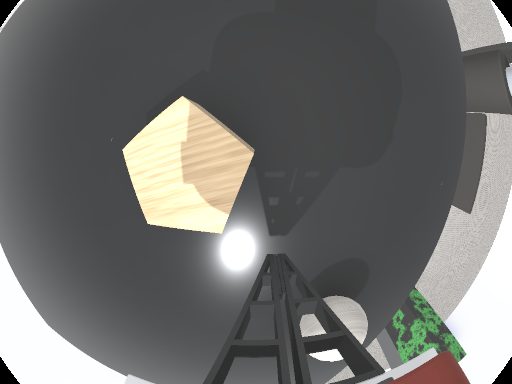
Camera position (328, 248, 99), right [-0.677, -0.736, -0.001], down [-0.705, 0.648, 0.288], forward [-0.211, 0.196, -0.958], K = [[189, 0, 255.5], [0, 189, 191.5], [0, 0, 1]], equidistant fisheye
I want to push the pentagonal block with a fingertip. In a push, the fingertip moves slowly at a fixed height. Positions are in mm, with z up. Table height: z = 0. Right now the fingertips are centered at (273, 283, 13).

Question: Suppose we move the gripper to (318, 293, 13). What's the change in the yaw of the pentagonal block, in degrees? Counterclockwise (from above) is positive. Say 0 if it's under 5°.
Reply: -8
